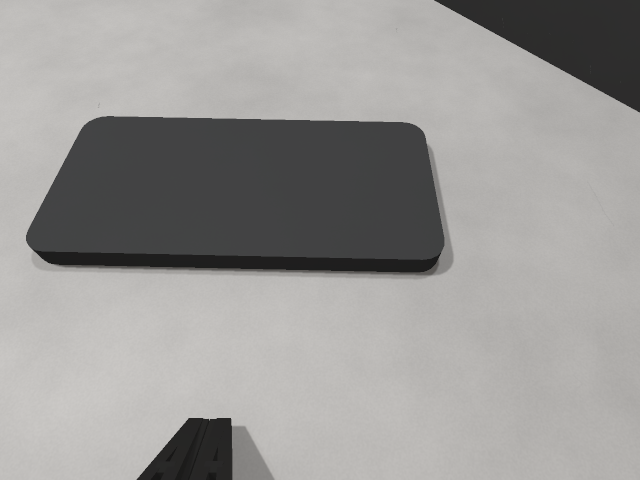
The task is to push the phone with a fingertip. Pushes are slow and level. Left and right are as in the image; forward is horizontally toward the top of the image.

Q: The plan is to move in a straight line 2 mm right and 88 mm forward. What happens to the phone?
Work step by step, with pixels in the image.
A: The push goes from [210, 423] to [246, 194].
In the image, it goes mostly up.
The center of mass is at [246, 186].
The push's line passes through the center of mass.
Pushing up, through the center of mass, slides it with almost no turn.
Answer: It slides along with almost no turn.

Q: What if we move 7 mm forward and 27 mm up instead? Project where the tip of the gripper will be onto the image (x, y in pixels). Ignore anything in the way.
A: [191, 373]

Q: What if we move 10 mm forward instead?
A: [215, 387]

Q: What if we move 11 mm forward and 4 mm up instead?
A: [214, 381]
